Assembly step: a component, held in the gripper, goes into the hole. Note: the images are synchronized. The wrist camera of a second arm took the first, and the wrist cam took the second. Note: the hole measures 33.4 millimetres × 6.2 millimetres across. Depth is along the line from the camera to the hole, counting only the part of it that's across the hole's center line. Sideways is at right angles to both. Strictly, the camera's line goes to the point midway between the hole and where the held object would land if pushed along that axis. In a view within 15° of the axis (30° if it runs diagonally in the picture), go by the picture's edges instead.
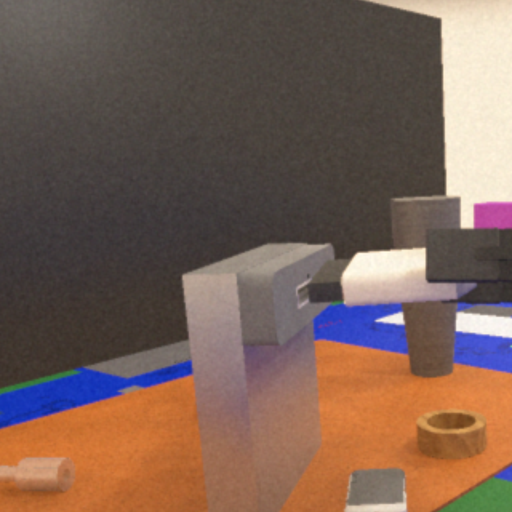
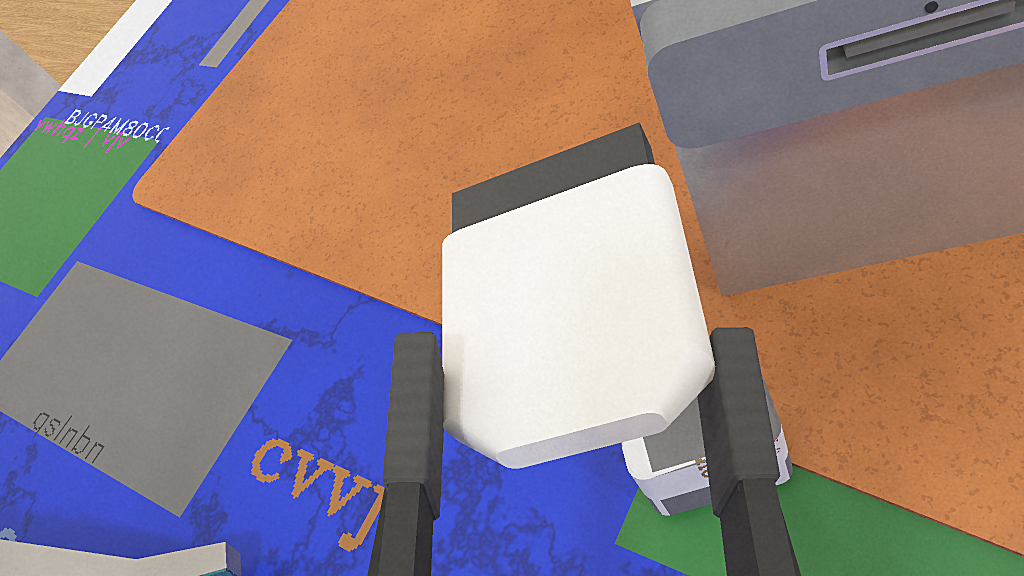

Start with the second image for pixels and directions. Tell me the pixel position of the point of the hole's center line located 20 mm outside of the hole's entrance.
(968, 117)
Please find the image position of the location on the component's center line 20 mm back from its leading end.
(559, 264)
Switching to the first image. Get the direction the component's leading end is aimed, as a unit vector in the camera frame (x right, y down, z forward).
[-0.99, 0.06, 0.10]
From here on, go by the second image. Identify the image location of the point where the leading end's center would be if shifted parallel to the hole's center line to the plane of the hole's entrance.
(544, 82)
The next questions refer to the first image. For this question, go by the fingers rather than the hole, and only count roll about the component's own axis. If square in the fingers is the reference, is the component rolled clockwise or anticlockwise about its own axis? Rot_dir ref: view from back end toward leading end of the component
Anticlockwise
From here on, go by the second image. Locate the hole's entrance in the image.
(929, 33)
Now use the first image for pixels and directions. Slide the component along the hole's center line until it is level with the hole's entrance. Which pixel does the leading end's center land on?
(254, 281)
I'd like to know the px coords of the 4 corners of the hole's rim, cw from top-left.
(297, 289), (318, 276), (319, 290), (298, 305)
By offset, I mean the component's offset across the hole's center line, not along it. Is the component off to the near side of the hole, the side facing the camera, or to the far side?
near
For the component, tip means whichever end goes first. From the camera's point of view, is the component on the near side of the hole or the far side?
The near side.
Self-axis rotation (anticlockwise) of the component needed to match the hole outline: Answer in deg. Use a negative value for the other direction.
-4.3
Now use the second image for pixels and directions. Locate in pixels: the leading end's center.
(549, 170)
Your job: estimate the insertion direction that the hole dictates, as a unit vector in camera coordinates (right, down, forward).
[-0.02, -0.82, 0.57]
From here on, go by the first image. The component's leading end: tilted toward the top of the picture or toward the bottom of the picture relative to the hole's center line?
Down
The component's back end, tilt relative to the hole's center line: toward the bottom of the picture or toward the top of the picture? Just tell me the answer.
Up
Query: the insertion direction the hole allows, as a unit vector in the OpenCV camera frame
[-0.99, 0.02, 0.14]
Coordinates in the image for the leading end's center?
(318, 280)
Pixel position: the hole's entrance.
(309, 290)
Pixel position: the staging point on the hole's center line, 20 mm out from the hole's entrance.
(357, 289)
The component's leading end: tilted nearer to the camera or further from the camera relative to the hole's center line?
Nearer
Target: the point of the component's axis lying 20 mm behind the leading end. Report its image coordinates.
(381, 276)
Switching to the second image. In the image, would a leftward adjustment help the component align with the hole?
No
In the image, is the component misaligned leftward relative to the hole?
Yes
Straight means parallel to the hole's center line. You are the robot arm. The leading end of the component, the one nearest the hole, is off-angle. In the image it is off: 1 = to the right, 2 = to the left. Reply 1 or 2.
2
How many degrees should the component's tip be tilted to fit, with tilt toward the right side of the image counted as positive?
3.0°
